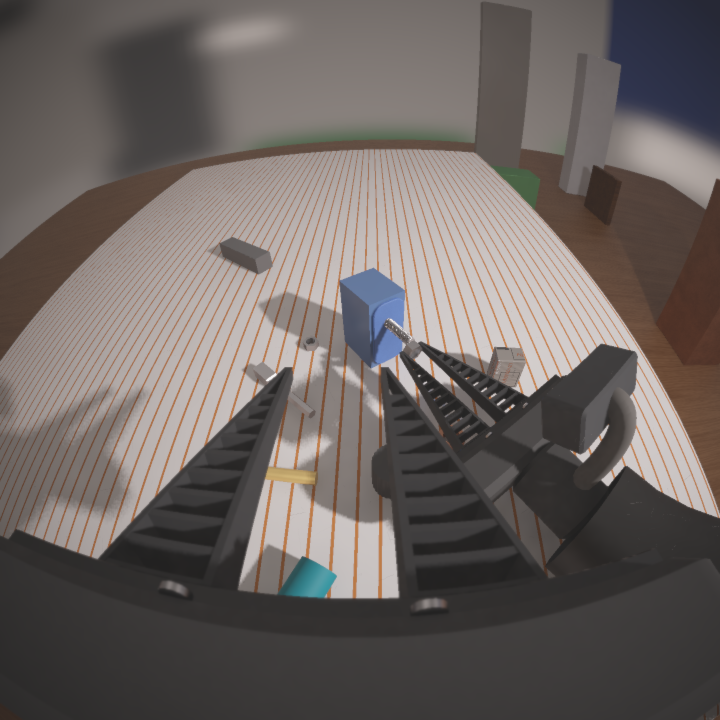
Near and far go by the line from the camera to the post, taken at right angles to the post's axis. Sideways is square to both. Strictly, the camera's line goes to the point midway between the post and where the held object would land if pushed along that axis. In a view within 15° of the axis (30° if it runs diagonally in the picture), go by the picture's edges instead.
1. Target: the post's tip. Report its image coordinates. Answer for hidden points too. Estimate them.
[411, 342]
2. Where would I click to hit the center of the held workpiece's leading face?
[409, 347]
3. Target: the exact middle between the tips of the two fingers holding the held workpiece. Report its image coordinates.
[410, 348]
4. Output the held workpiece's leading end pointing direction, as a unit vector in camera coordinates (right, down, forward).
[-0.56, -0.65, 0.51]
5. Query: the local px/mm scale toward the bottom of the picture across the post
1.3
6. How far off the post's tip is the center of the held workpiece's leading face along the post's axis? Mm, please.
3.9 mm
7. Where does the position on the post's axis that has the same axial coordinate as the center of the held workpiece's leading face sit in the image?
[414, 345]
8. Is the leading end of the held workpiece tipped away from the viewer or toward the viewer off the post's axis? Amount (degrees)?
5° toward
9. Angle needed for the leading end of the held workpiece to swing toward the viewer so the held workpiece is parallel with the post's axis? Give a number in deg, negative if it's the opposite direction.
-5
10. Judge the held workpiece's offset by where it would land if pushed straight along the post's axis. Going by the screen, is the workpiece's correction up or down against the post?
The correction is up on the screen.
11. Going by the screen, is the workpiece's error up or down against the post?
The error is down on the screen.
